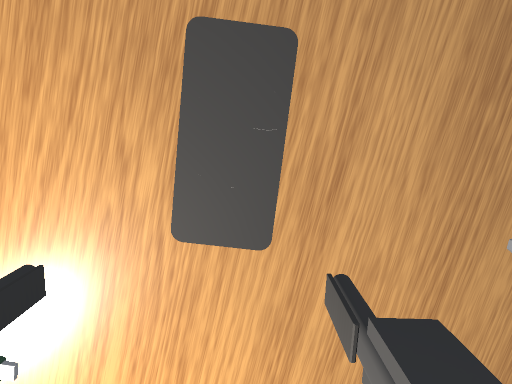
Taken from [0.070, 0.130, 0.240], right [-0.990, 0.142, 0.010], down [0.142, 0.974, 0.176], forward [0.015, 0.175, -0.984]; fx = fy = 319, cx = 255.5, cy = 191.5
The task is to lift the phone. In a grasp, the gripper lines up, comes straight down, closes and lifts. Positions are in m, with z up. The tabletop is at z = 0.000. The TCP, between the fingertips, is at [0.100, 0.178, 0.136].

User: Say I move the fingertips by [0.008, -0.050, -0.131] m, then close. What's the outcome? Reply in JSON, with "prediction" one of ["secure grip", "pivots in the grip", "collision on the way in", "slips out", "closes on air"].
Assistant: {"prediction": "collision on the way in"}

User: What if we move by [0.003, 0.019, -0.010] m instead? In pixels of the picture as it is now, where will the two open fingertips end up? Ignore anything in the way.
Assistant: [65, 315] and [316, 322]

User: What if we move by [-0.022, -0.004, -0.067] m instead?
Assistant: [161, 213] and [336, 219]
